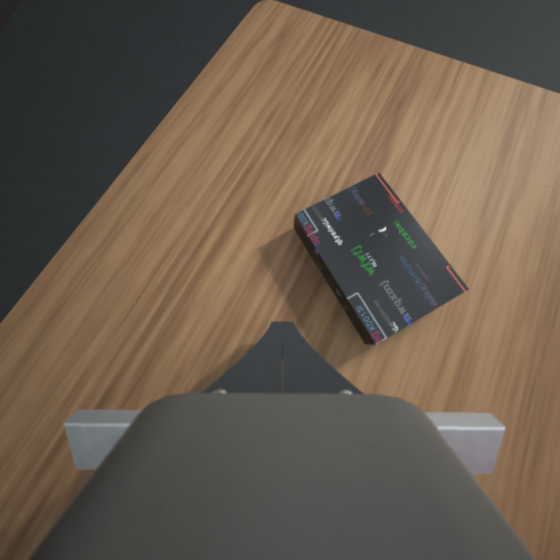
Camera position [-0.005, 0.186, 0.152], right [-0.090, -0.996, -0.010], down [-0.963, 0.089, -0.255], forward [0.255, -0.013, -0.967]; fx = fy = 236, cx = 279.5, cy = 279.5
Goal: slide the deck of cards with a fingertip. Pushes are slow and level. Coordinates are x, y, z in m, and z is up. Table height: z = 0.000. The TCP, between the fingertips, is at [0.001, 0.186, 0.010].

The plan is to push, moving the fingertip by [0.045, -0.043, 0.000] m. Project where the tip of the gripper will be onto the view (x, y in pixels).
[343, 255]

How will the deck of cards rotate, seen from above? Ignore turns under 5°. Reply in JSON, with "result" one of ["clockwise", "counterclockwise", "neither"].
{"result": "clockwise"}
